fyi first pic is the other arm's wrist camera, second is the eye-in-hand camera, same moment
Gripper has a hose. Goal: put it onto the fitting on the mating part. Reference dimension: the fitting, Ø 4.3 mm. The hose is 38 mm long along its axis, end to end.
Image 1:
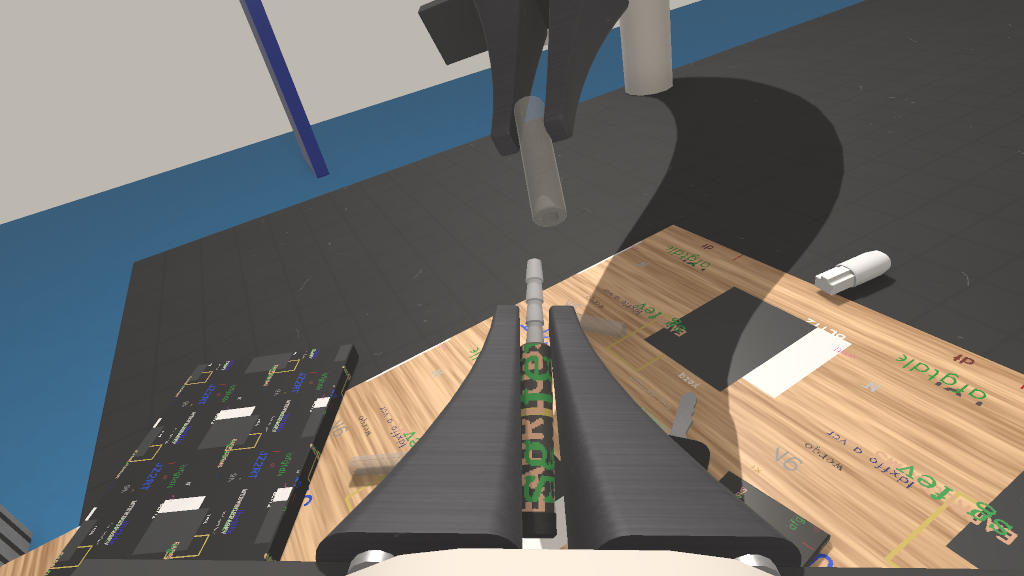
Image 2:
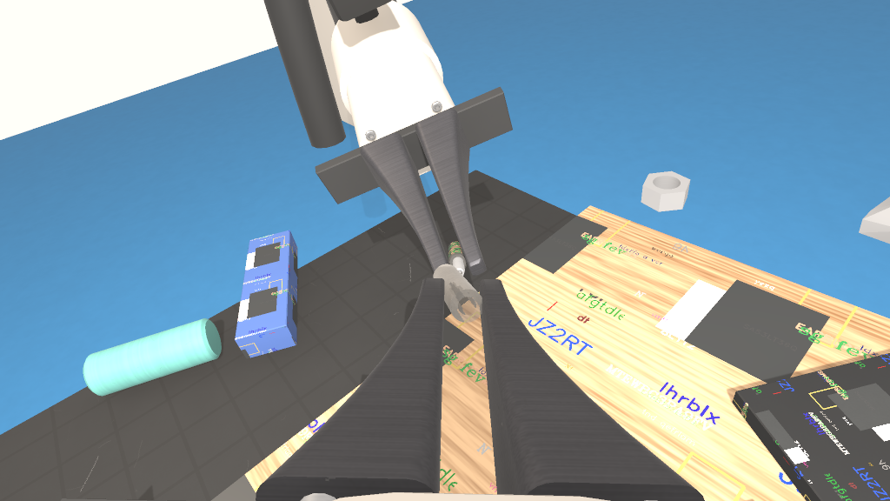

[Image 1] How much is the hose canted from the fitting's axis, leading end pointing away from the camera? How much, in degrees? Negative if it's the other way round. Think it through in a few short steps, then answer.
Leading end at [549, 217]
30 mm back along its center line: [533, 129]
If it were straight, that would be at [547, 124]
The difference has a component of 3.3 px away from the camera
At about 2.52 px/mm, that's 3.3 / 2.52 = 1.3 mm
Its tail end leans asin(1.3 / 30) = 2° that way, so its leading end points toward the camera
Answer: -2
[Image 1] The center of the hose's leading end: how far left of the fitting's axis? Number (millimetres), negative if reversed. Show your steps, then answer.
Leading end at [549, 217], fitting at [534, 261]
Gap along the axis ≈ 11.3 mm
Pushed straight on, it lands at [550, 257]
Its miss has a component of 16.6 px right
Scale that way ≈ 4.11 px/mm
Offset = 16.6 / 4.11 = 4.0 mm
Answer: -4.0
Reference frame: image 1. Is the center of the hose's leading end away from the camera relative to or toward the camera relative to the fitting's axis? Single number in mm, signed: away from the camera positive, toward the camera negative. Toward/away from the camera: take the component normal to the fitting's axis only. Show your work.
Leading end at [549, 217], fitting at [534, 261]
Gap along the axis ≈ 11.3 mm
Pushed straight on, it lands at [550, 257]
Its miss has a component of 4.6 px toward the camera
Scale that way ≈ 1.98 px/mm
Offset = 4.6 / 1.98 = 2.3 mm
Answer: -2.3
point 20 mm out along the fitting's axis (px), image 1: [533, 194]
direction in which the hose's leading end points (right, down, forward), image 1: [0.12, 0.87, -0.48]
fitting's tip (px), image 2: [459, 272]
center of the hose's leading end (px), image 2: [446, 276]
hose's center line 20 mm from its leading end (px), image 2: [455, 290]
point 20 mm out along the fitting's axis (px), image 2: [460, 285]
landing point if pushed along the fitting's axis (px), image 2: [446, 270]
